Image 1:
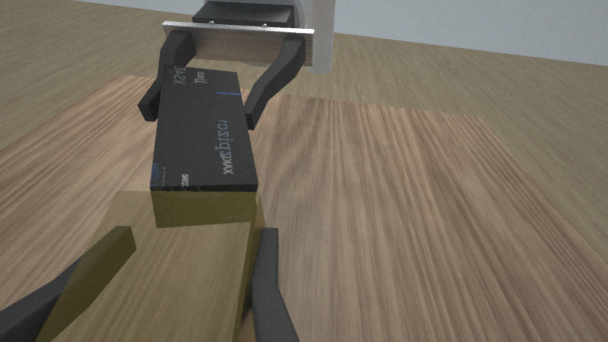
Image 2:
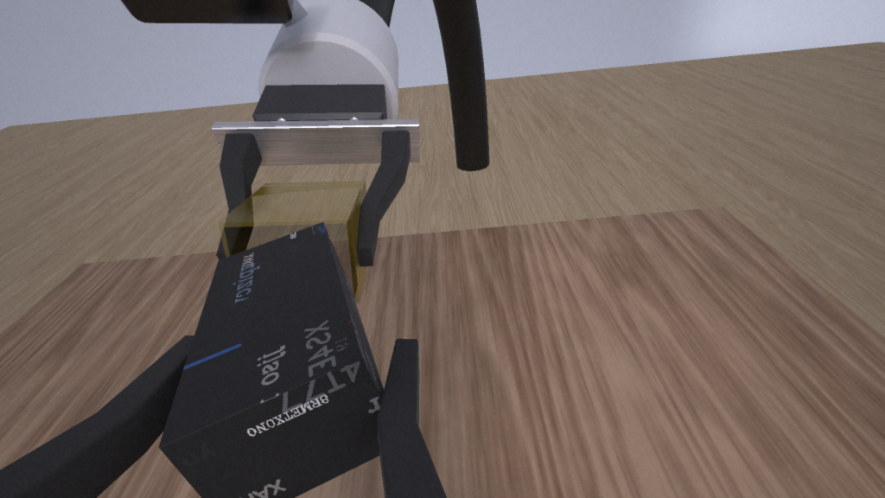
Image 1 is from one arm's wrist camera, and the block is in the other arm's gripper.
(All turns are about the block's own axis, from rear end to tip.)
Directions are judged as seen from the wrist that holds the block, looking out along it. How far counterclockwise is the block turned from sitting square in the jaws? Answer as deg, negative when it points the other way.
15
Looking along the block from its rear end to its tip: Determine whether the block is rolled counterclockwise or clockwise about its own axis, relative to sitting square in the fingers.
counterclockwise
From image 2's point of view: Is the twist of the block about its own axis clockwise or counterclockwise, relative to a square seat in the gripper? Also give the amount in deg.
counterclockwise, 15 deg
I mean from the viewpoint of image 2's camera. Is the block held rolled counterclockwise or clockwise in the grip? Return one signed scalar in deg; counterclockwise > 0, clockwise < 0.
15
